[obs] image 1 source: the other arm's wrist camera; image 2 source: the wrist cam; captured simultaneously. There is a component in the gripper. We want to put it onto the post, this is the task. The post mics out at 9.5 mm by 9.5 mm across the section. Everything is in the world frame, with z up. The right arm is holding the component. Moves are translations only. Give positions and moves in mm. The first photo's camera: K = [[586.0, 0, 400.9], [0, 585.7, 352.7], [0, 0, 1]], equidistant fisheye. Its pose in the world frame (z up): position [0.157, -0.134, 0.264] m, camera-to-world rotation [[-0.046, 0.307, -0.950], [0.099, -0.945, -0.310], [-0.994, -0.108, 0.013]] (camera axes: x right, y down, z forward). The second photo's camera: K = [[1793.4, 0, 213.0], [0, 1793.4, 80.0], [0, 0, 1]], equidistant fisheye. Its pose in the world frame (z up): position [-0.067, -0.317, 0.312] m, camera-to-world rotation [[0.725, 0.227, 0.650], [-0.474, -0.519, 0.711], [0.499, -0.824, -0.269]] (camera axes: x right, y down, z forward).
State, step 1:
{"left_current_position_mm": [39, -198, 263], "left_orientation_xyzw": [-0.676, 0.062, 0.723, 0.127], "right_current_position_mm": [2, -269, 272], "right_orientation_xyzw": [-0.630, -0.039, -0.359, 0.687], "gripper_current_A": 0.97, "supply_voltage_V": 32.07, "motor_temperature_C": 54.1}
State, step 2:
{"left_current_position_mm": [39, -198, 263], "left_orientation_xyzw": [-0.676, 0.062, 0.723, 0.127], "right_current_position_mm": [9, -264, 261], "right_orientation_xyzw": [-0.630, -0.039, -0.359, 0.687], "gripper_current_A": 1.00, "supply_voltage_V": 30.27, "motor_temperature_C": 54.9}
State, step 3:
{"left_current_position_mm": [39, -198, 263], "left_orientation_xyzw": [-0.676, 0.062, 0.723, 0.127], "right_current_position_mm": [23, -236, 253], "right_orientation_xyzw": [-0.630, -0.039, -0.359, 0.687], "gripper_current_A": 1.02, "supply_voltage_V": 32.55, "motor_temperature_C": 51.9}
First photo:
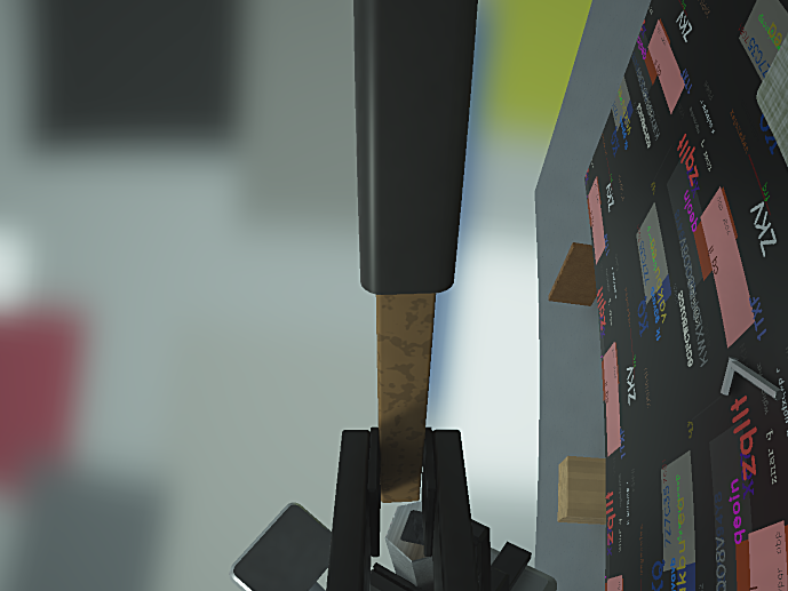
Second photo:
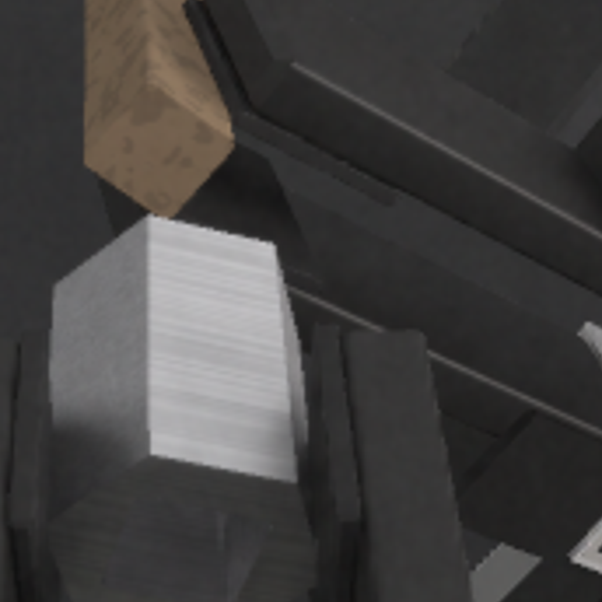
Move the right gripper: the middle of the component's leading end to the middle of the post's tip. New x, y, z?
[24, -223, 261]
